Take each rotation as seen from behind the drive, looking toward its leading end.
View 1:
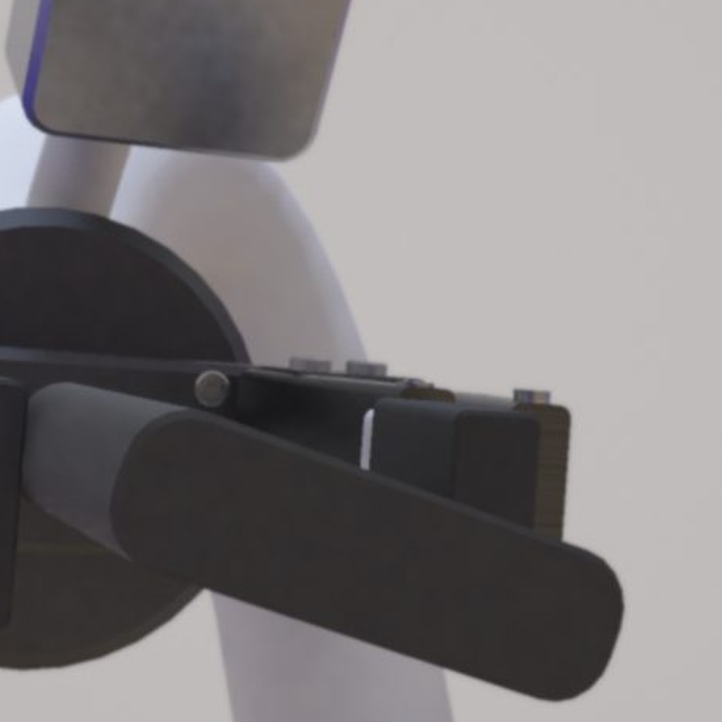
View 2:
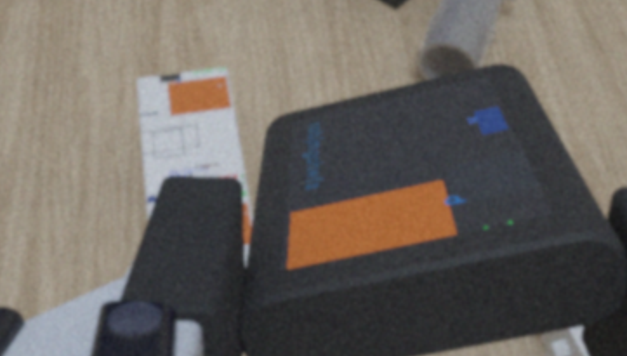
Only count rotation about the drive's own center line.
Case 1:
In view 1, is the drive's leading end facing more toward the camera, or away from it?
toward
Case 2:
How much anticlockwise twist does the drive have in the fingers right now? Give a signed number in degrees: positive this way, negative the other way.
16
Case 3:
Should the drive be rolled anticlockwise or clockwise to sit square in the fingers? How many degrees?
16 deg clockwise
